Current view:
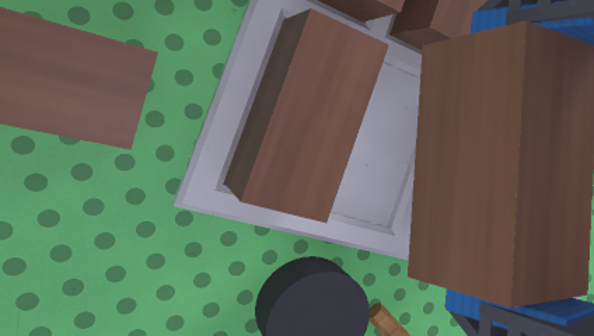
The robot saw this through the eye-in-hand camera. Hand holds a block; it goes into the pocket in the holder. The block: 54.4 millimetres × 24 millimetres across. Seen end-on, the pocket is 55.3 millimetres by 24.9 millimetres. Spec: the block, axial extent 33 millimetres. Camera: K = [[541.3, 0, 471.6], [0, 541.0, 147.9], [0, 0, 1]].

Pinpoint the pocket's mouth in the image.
(388, 146)
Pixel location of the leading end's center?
(454, 163)
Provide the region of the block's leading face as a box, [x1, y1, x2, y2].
[407, 45, 494, 277]
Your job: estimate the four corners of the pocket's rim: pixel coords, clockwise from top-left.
(382, 59), (442, 86), (393, 229), (329, 213)
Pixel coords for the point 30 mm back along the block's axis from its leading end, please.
(546, 165)
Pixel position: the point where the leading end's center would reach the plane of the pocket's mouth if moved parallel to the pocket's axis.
(366, 140)
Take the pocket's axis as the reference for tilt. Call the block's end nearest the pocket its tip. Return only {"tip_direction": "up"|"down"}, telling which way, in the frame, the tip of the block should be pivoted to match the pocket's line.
{"tip_direction": "up"}
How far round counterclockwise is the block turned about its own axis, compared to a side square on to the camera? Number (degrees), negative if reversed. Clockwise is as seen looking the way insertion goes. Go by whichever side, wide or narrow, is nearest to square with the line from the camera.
-3
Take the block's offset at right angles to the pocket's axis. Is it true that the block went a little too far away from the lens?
No
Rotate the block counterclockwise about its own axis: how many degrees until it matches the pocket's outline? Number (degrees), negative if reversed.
-13
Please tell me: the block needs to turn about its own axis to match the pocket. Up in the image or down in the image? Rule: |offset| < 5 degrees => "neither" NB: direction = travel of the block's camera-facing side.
Up
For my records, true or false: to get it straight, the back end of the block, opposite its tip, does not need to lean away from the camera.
True
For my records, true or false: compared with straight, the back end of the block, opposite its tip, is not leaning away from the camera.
False
